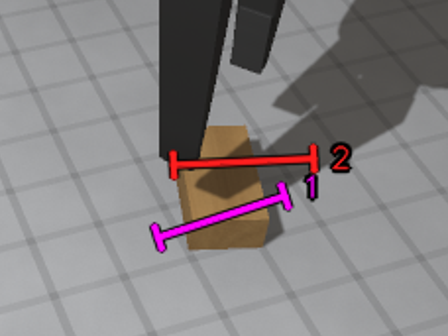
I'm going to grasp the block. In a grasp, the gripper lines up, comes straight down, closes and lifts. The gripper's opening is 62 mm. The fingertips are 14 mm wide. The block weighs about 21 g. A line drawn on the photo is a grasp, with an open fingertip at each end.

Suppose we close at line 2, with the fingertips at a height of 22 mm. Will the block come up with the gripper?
No.
